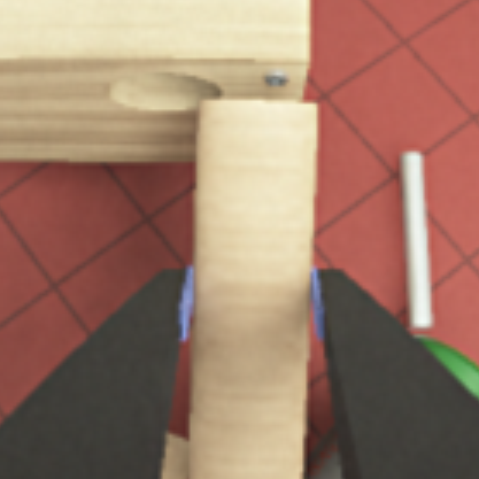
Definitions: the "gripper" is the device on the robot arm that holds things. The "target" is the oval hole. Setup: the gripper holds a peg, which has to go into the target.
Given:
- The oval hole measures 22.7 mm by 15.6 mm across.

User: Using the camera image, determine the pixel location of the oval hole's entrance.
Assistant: (163, 92)
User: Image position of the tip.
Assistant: (258, 102)
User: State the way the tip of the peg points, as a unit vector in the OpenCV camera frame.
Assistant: [0.03, -0.99, -0.15]
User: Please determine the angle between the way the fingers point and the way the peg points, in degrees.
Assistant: 77
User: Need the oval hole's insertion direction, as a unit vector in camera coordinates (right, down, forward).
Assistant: [0.01, -0.96, 0.27]
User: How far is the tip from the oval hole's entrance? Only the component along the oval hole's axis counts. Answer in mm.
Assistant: 4.6 mm
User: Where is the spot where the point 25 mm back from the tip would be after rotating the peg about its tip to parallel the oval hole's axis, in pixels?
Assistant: (256, 229)
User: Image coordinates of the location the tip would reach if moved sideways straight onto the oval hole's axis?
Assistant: (162, 113)
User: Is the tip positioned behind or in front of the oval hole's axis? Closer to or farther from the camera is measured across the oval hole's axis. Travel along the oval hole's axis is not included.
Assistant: in front
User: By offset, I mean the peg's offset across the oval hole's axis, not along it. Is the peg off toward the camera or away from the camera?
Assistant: toward the camera
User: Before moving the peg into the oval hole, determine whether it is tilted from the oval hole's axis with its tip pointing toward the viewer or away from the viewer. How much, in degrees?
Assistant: 24 degrees toward
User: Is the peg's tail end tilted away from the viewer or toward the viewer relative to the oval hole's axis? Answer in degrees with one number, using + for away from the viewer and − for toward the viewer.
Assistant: 24
